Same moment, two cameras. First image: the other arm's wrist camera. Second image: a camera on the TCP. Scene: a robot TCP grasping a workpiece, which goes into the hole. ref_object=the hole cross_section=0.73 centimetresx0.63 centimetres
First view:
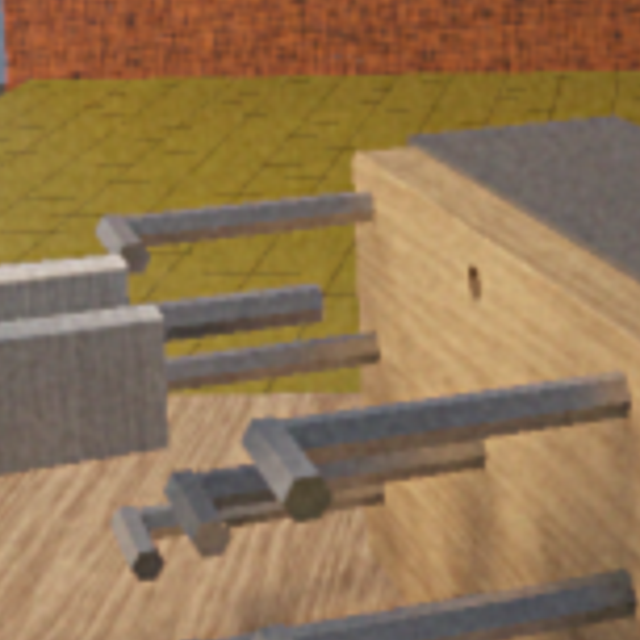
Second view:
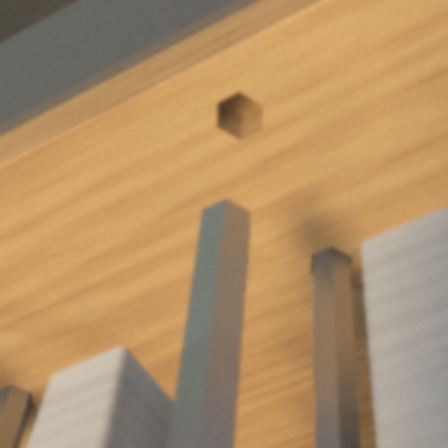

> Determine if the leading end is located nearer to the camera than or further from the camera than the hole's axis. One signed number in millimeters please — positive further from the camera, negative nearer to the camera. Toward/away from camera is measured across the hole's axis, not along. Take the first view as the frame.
0

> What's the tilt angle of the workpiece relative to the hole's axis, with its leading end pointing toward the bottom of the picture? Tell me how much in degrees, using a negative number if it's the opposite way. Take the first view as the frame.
-0.1
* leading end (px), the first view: (320, 302)
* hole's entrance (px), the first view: (474, 283)
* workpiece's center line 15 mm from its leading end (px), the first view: (230, 313)
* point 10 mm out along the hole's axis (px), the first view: (417, 290)
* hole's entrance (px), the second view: (239, 116)
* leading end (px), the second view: (226, 220)
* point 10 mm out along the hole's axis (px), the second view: (235, 151)
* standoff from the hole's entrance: 27 mm
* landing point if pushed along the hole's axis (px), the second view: (238, 117)
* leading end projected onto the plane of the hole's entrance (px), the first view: (473, 283)

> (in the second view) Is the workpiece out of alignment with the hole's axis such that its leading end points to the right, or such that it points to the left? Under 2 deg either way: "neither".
neither

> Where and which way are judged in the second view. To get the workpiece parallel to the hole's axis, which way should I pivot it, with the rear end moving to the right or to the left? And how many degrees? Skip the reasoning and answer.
left, 0.1 deg
